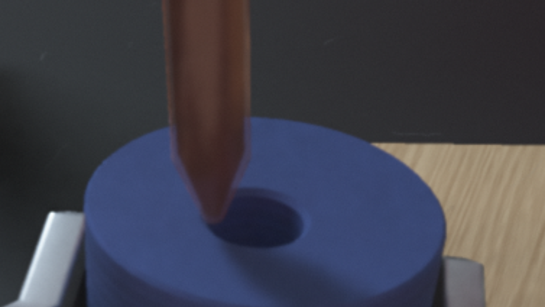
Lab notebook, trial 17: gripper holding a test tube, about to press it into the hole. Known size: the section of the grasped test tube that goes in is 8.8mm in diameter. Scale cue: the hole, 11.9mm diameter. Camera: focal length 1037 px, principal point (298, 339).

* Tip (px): (213, 218)
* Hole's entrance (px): (255, 216)
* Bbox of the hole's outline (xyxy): [206, 190, 304, 244]
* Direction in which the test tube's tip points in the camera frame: [-0.02, 0.81, 0.59]
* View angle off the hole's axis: 58°
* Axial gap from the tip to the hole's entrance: 2.0 mm
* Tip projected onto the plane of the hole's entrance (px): (212, 233)
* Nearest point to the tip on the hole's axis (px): (257, 202)
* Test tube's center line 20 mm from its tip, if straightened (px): (221, 55)

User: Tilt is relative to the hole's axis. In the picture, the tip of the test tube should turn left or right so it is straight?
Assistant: left

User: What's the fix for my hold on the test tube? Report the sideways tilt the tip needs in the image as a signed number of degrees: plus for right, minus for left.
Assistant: -4°

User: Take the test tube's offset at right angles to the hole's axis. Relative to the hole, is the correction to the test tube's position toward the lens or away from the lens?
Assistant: Away from the lens

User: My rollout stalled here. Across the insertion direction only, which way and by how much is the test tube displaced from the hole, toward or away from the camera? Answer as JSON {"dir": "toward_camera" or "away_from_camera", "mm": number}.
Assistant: {"dir": "toward_camera", "mm": 4.4}

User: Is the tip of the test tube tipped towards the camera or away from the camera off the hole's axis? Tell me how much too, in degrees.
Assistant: Towards, 3°

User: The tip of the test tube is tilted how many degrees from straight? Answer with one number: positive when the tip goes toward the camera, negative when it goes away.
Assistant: +3°

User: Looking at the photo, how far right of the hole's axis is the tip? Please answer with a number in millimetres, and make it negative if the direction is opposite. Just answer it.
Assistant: -5.0

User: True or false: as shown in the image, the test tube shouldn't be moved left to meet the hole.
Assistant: True
